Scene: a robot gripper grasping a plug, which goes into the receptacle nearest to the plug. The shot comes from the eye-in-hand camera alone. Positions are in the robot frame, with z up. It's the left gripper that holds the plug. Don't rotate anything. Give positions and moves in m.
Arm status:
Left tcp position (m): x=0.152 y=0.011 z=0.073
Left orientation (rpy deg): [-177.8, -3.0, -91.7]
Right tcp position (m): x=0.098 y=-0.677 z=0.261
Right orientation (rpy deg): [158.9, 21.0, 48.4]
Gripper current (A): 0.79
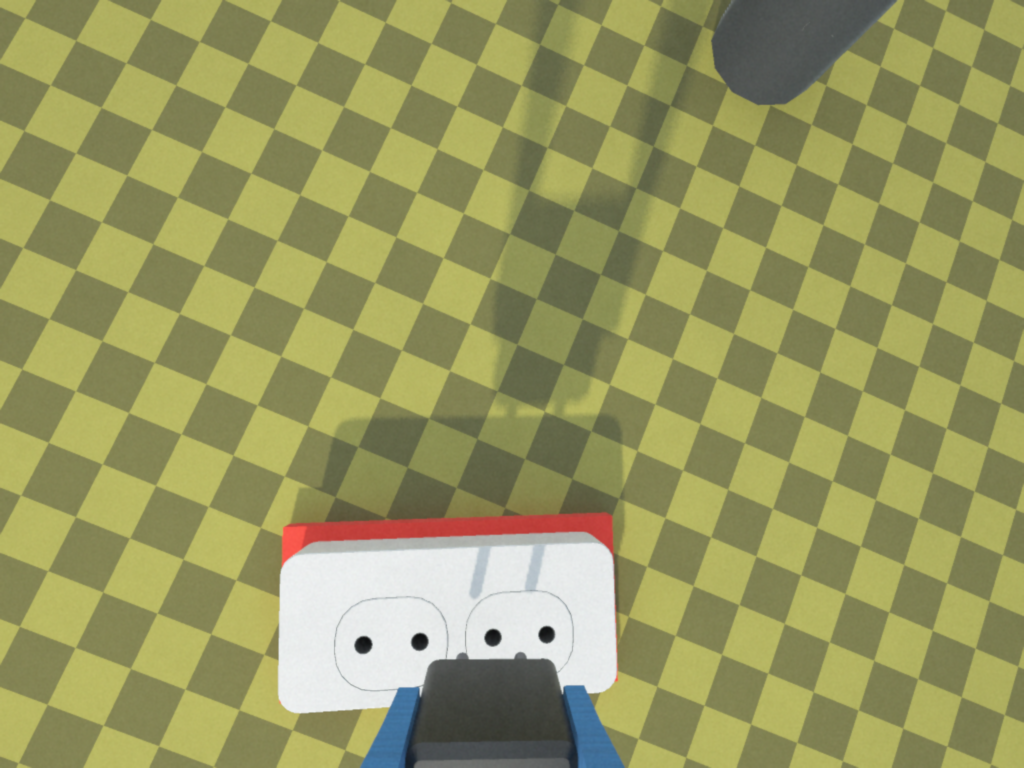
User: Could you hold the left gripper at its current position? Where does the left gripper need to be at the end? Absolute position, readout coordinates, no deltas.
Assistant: x=0.152 y=0.011 z=0.073
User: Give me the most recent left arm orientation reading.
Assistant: [-177.8, -3.0, -91.7]
